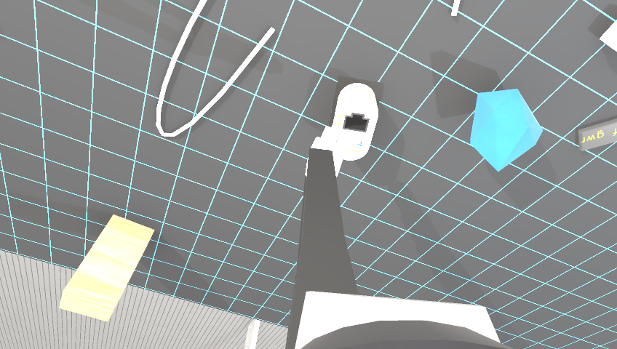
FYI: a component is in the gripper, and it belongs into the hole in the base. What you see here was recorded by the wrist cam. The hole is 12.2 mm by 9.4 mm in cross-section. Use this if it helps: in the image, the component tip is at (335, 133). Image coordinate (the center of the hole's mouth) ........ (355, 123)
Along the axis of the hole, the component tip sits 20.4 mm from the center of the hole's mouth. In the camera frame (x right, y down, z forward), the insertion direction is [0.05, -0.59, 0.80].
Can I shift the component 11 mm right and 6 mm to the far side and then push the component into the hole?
No. Swing the component's back end 12 deg right, pivoting on its tip. Then make that move, and slide it straight in.
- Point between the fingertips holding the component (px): (318, 163)
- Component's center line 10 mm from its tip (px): (331, 143)
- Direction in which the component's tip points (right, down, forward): [0.25, -0.59, 0.77]
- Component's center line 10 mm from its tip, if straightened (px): (335, 143)
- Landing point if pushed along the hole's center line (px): (335, 115)
